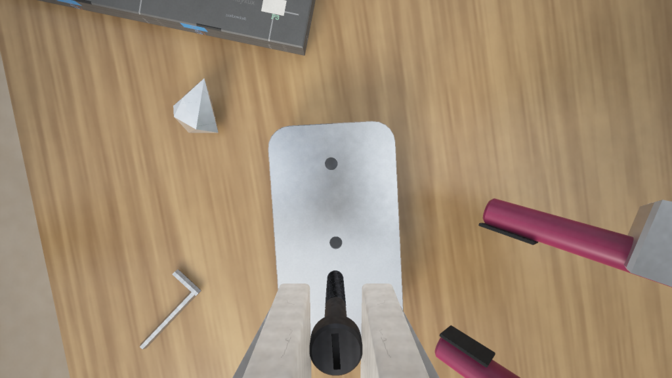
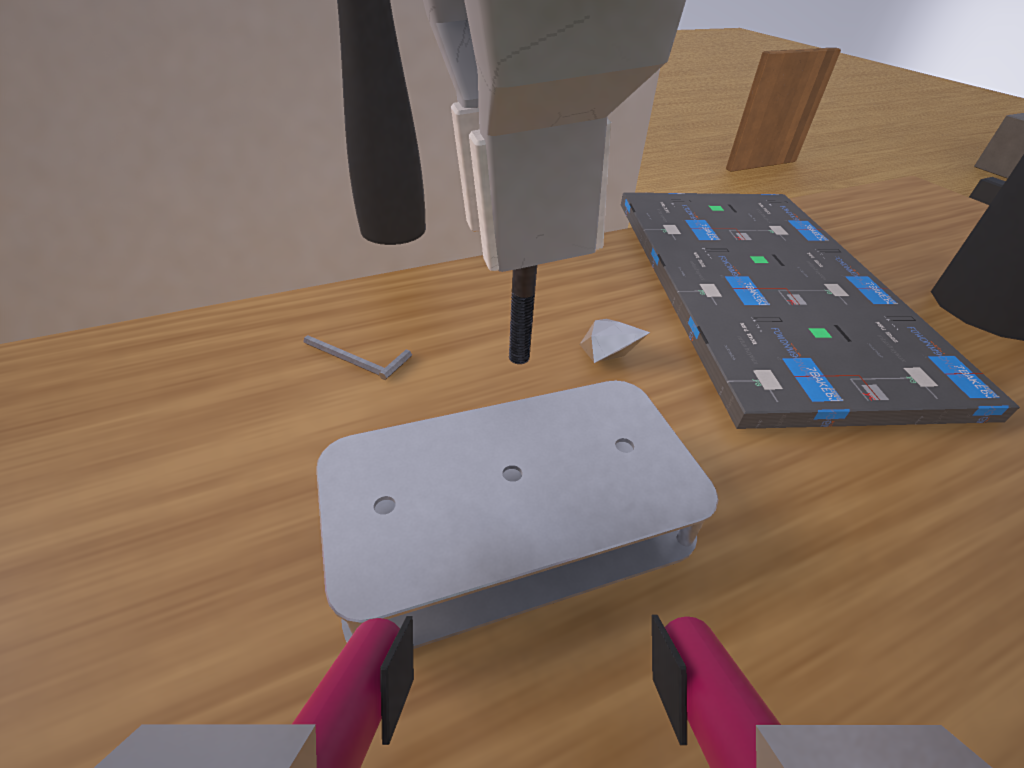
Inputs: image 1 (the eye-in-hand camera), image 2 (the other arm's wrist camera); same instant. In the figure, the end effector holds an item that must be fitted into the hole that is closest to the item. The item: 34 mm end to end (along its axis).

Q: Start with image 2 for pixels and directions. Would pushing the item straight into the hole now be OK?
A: Yes. It's lined up and straight, so slide it straight in.
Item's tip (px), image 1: (335, 278)
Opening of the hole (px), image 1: (335, 242)
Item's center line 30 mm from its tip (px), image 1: (335, 337)
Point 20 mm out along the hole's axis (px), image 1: (335, 255)
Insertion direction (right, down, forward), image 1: [0.00, -0.05, 1.00]
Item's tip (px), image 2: (519, 358)
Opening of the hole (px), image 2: (512, 473)
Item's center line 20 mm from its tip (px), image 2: (524, 282)
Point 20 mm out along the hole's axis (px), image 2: (515, 426)
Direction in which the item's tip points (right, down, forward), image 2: [-0.04, 0.73, 0.69]
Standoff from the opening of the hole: 43 mm
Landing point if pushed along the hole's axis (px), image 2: (512, 472)
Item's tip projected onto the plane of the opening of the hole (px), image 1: (335, 242)

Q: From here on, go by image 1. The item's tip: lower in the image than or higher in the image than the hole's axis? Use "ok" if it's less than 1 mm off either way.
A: ok
